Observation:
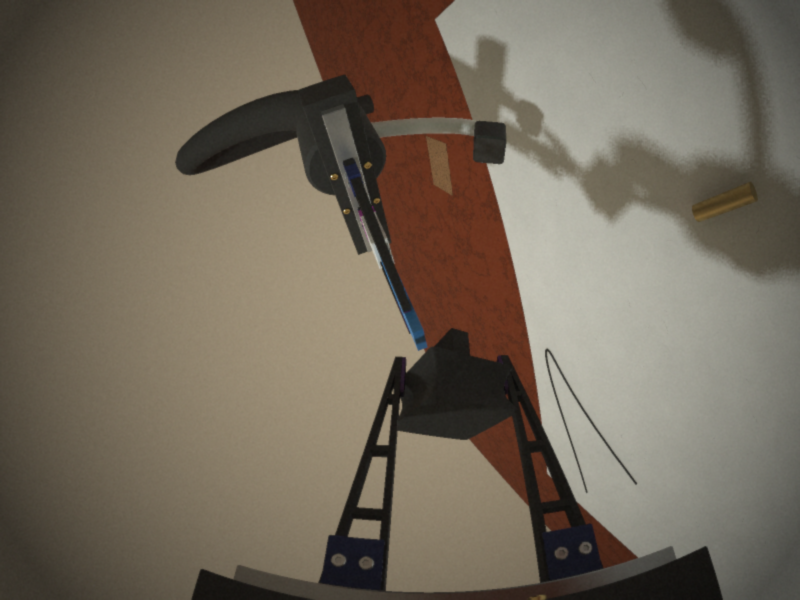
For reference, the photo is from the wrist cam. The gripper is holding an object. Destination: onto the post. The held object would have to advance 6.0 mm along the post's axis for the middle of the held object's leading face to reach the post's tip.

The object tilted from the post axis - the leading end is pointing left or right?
right

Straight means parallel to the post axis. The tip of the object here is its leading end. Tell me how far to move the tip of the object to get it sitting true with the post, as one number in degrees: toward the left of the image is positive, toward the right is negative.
19°

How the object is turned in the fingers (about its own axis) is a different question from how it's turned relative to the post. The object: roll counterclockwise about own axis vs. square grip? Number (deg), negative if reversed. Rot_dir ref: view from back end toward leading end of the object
-26

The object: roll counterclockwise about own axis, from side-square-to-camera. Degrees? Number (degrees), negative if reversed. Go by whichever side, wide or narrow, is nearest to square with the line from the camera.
-31

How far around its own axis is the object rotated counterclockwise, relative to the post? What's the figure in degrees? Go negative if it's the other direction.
-34

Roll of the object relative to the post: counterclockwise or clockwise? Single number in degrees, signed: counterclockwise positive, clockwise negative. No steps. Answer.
-34
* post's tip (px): [420, 340]
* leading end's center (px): [448, 341]
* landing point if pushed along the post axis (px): [444, 331]
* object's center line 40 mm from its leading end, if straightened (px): [484, 414]
